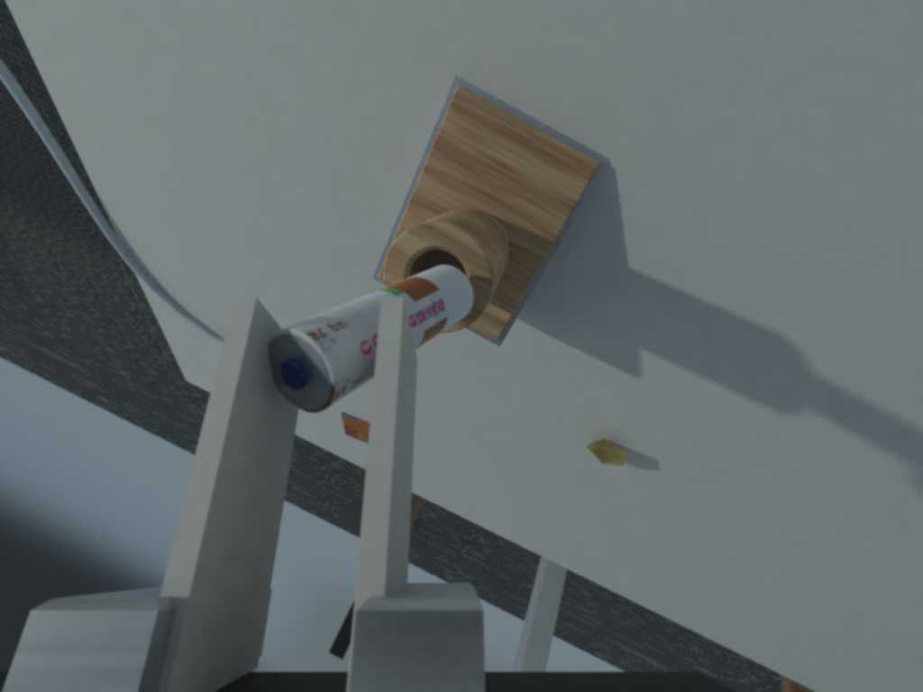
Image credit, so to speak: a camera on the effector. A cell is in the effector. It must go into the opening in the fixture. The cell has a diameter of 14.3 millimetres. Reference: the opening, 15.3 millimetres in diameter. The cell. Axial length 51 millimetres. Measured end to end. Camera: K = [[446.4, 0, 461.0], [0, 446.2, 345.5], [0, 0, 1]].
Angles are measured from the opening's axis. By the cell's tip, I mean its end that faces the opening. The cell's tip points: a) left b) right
b
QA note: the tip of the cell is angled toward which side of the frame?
Right
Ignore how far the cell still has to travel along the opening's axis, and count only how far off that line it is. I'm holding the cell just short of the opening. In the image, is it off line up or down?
down
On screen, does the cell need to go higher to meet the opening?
Yes
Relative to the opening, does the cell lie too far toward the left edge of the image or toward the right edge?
It lies too far toward the right edge.
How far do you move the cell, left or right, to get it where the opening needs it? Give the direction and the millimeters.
3.9 mm left
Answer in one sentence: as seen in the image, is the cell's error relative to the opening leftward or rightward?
Its error is rightward.
